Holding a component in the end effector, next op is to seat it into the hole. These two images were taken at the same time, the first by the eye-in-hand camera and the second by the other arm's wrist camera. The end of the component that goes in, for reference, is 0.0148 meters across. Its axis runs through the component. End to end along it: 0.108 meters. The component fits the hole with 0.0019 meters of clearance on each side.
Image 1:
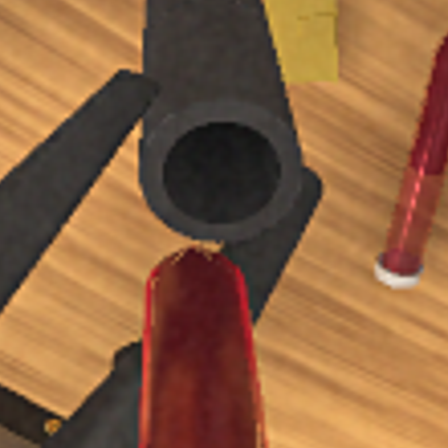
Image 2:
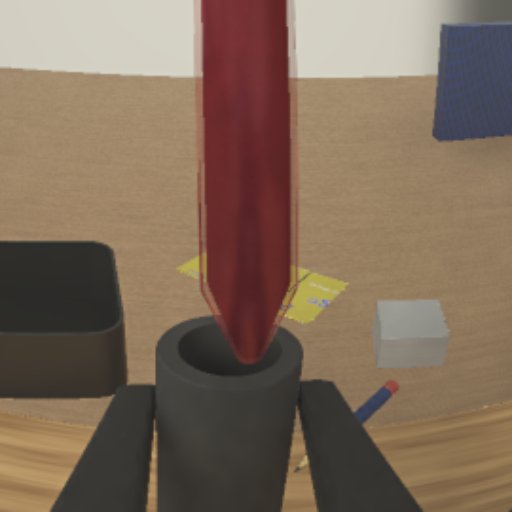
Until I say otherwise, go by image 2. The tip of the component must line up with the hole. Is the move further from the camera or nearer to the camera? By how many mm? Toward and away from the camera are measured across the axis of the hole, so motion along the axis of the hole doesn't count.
Further, 11.9 mm

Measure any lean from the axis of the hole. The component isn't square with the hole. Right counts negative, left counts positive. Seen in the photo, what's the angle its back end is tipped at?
3°

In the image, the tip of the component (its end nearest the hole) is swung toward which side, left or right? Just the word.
right

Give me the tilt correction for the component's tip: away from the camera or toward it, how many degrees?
Away from the camera, 4°

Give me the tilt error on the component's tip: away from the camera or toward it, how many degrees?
Toward the camera, 4°
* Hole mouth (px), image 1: (221, 174)
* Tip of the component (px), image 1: (193, 255)
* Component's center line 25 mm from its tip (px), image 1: (197, 330)
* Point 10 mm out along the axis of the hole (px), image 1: (225, 203)
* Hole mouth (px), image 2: (229, 347)
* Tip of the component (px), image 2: (249, 358)
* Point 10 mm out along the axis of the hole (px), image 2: (232, 302)
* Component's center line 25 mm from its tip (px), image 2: (248, 215)
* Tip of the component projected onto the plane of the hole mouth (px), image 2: (247, 386)
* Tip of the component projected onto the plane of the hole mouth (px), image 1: (192, 237)
